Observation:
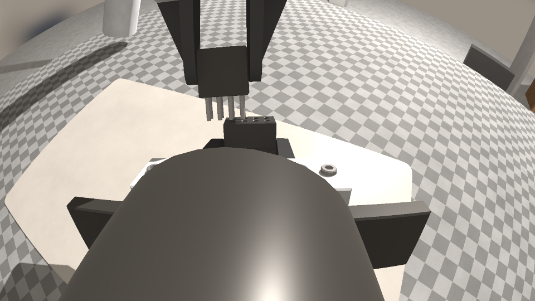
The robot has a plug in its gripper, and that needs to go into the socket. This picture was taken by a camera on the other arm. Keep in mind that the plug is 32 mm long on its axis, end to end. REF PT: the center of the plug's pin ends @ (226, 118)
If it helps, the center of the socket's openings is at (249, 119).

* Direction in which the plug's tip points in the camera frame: [0.03, 0.95, 0.32]
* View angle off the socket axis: 76°

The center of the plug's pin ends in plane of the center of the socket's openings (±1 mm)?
Yes
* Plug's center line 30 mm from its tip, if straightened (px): (223, 52)
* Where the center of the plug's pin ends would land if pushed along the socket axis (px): (226, 120)
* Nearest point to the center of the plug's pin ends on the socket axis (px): (249, 117)

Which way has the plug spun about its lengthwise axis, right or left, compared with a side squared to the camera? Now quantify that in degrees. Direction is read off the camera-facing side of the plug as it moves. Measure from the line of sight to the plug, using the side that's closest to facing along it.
Left, 8°

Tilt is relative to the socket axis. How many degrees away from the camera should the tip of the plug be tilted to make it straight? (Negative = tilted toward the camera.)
3°

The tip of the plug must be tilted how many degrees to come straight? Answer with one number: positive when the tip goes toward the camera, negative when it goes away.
-3°
